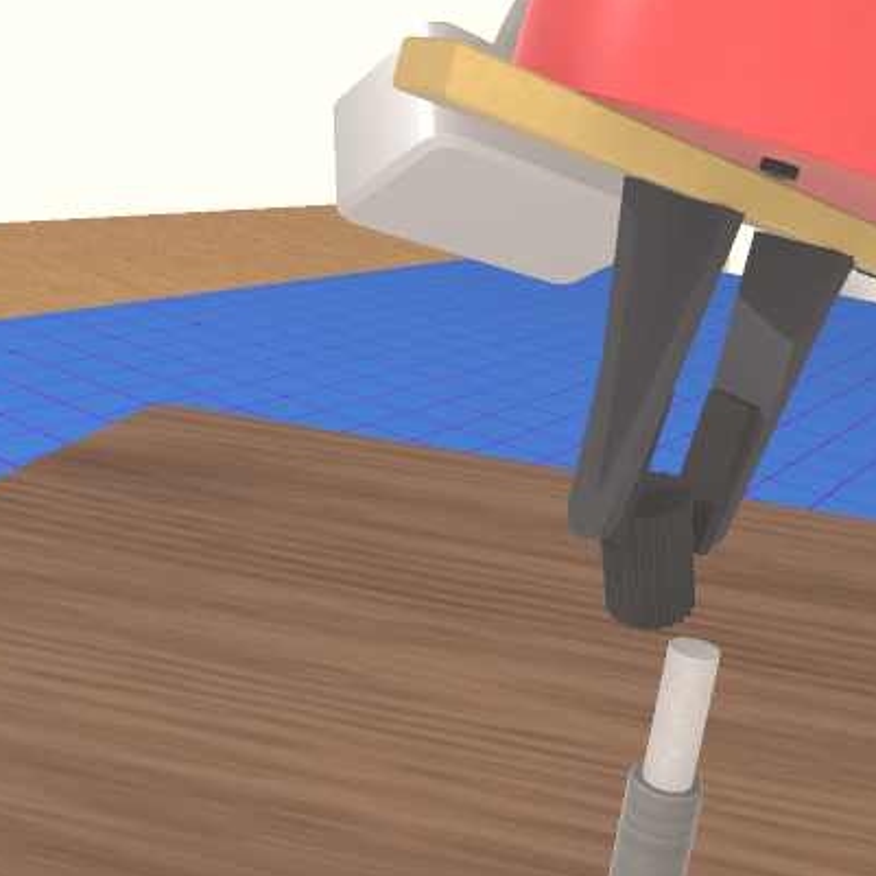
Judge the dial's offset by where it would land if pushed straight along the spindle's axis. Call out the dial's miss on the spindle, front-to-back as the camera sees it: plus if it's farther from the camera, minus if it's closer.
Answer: +8.4 mm
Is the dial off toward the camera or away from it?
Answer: away
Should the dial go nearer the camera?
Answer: Yes
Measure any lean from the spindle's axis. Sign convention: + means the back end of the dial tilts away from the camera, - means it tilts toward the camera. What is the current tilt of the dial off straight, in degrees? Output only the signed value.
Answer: -17
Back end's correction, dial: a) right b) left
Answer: a
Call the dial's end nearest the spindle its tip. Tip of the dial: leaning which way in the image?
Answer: Right
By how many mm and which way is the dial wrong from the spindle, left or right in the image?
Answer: 8.3 mm left
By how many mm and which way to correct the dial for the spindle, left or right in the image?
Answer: 8.3 mm right
